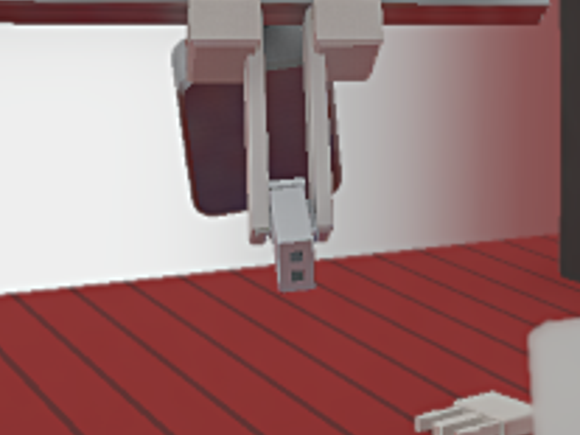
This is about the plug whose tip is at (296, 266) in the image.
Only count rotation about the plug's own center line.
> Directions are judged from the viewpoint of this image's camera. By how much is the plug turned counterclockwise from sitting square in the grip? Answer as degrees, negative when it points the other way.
5
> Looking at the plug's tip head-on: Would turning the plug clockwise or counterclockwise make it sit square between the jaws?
clockwise
